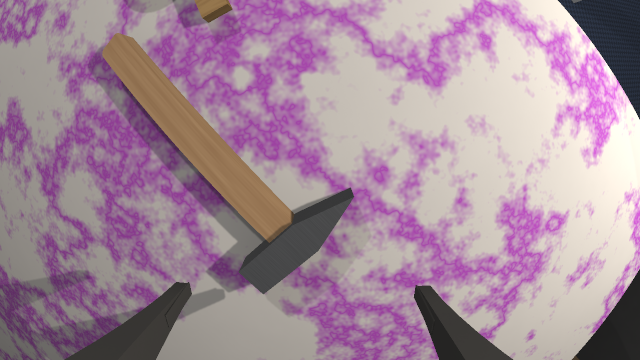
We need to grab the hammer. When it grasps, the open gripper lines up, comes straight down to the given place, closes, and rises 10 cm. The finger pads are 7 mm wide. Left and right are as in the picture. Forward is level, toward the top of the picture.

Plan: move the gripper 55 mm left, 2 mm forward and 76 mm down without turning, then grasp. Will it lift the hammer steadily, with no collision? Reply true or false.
false

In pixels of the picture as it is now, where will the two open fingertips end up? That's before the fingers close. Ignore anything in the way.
(163, 225) and (306, 229)

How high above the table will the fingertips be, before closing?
15 mm
